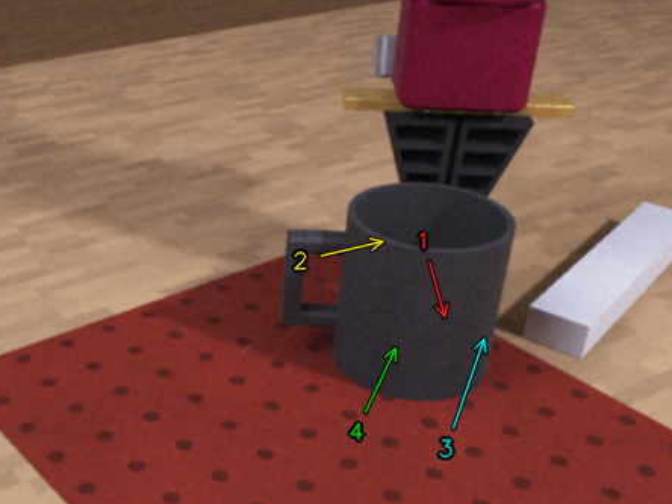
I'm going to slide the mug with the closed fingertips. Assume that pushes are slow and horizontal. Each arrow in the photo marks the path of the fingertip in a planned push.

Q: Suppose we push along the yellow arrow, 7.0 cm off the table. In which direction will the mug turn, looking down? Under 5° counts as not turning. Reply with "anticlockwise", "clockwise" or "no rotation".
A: no rotation
